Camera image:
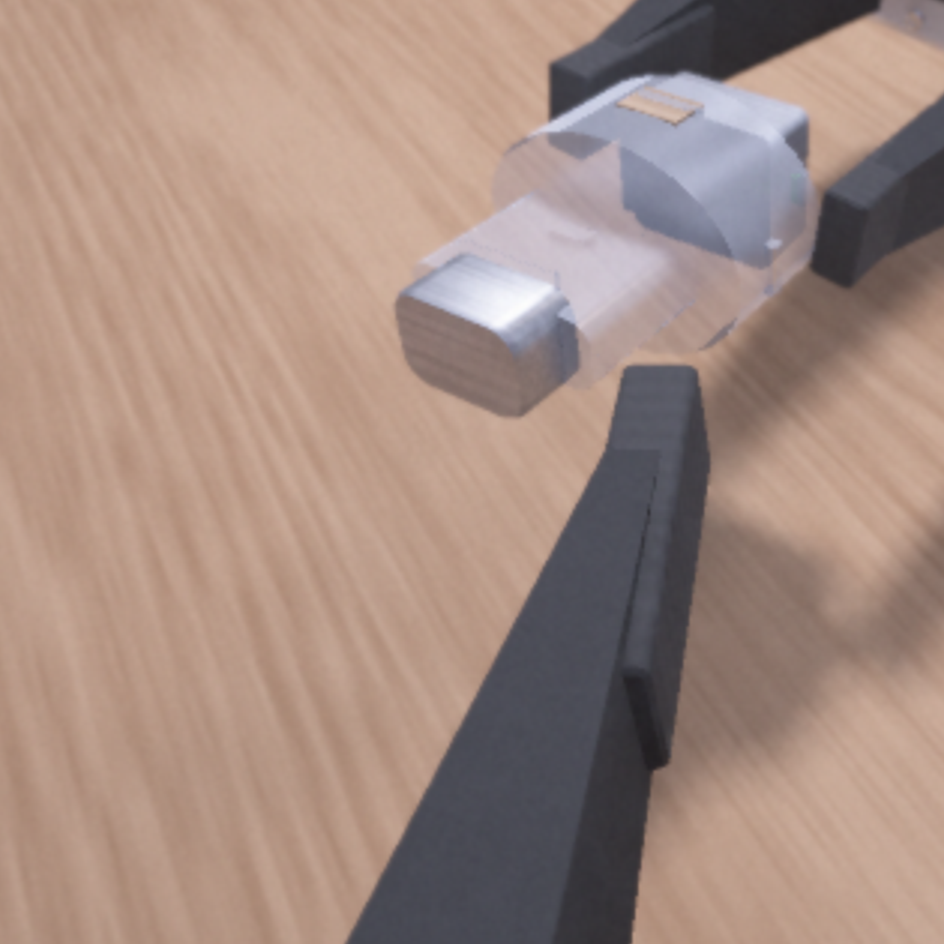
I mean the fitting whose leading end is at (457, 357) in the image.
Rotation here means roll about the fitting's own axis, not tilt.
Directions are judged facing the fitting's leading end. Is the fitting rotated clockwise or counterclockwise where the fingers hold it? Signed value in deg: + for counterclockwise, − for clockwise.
+8
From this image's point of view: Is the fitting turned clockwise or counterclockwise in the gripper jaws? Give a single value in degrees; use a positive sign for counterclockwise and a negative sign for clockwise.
+8
